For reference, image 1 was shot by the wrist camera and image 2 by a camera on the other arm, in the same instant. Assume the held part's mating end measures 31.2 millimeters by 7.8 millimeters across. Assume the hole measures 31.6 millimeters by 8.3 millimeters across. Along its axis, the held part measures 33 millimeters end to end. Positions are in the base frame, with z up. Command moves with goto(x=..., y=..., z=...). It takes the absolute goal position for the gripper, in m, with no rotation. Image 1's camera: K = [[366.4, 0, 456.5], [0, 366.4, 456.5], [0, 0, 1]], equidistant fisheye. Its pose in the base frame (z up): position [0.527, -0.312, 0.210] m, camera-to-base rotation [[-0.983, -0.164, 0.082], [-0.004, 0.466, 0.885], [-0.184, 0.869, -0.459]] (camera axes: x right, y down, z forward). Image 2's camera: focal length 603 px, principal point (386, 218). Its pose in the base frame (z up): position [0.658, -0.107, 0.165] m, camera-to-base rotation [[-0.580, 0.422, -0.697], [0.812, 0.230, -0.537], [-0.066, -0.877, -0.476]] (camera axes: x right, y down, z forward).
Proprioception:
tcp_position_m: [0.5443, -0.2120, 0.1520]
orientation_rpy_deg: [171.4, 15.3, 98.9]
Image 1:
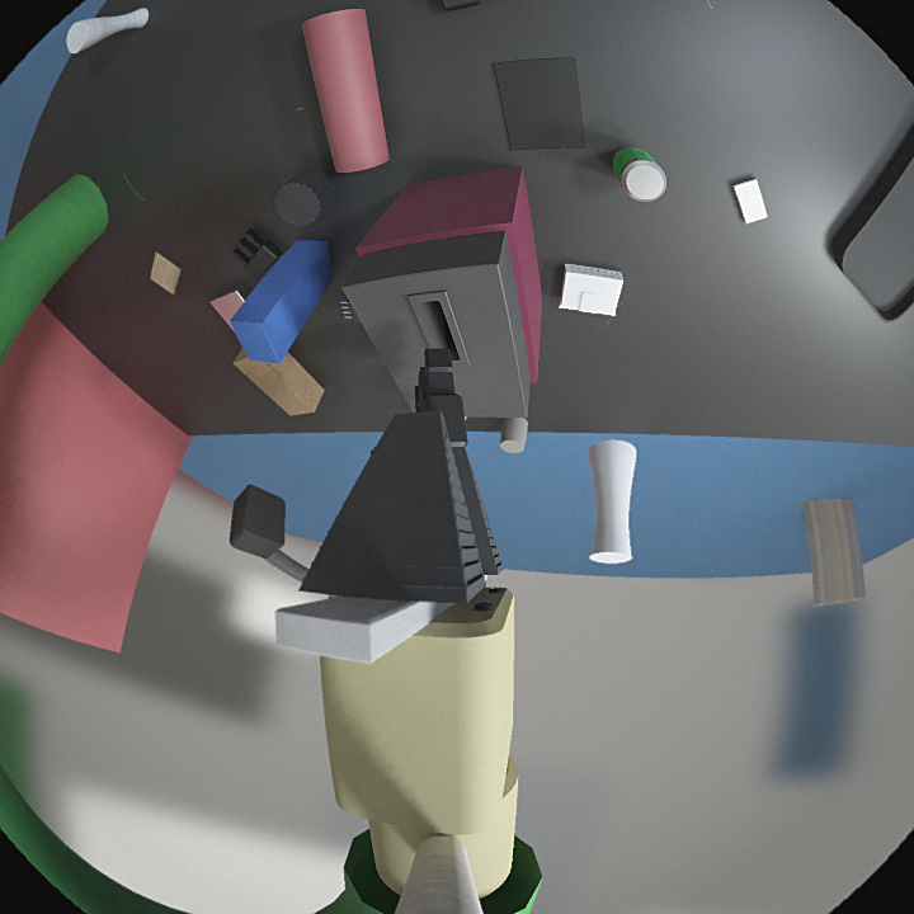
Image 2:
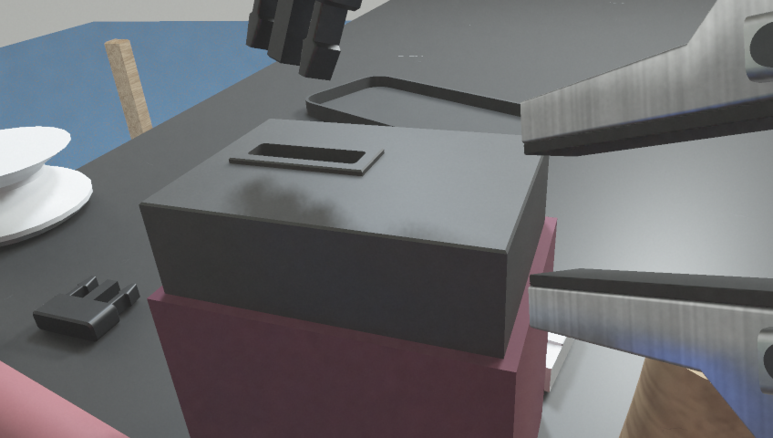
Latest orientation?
[171.4, 15.3, 98.9]

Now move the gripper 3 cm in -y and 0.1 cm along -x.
goto(x=0.5433, y=-0.2420, z=0.1520)
